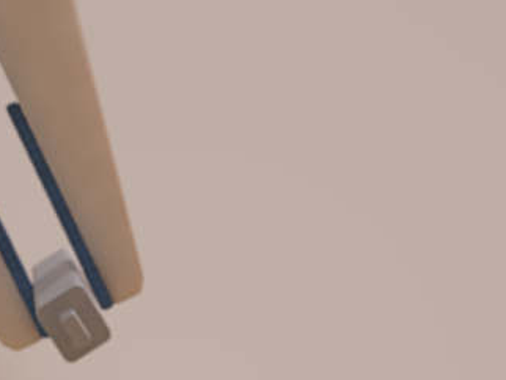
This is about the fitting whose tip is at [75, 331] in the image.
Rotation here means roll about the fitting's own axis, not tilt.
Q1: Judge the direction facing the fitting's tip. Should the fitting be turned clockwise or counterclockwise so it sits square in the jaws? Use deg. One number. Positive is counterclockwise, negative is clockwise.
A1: -7
